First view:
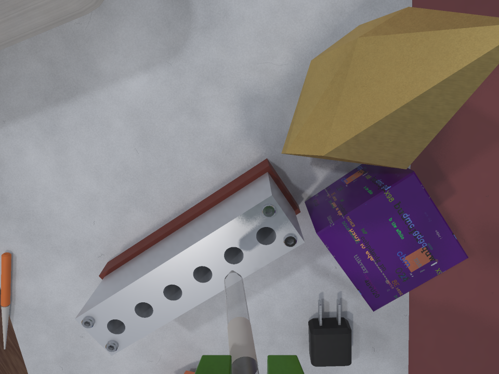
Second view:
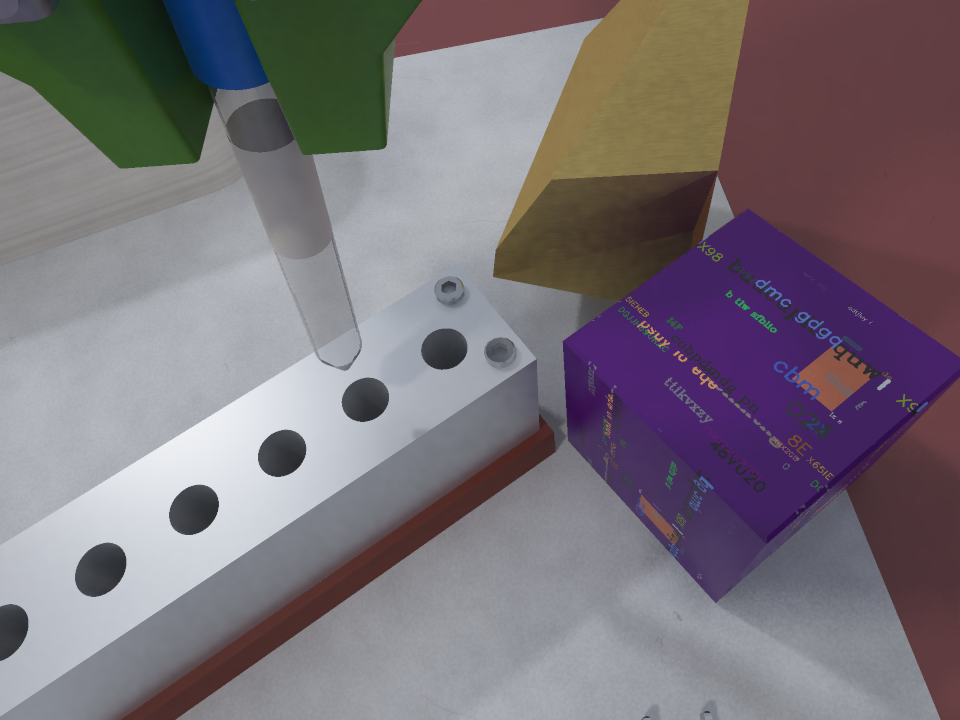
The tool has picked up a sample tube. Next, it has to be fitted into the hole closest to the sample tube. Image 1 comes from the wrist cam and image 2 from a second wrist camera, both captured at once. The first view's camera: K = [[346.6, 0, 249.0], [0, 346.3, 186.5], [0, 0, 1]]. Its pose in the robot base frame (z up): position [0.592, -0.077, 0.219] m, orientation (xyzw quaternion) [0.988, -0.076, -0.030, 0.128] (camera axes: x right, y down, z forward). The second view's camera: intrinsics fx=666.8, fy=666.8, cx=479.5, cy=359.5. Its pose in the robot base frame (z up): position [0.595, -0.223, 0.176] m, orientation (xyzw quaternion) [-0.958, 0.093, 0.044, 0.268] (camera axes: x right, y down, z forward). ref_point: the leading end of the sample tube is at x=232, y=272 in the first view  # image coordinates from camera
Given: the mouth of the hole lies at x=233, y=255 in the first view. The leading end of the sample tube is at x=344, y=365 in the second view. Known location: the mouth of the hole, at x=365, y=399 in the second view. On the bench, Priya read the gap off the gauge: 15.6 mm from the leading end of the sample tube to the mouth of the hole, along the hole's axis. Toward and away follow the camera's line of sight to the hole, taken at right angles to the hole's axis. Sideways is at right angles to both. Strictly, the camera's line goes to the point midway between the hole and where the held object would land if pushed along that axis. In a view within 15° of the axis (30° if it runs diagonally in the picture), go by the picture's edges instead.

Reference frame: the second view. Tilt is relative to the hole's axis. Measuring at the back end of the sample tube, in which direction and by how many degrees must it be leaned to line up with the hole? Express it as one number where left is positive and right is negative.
+6°
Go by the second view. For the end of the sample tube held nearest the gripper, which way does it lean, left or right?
right
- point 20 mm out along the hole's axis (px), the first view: x=231, y=277
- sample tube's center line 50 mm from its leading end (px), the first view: x=242, y=350
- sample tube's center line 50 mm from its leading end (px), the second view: x=280, y=173
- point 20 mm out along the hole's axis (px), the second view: x=338, y=355
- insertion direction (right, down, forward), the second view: [0.09, 0.45, 0.89]
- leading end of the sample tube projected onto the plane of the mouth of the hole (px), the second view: x=365, y=399
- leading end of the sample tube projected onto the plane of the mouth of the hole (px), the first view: x=233, y=255
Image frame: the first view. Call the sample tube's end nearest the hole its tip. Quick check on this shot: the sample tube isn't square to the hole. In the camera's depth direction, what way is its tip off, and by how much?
Away from the camera, 2°
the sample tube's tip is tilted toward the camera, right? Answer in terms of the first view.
no
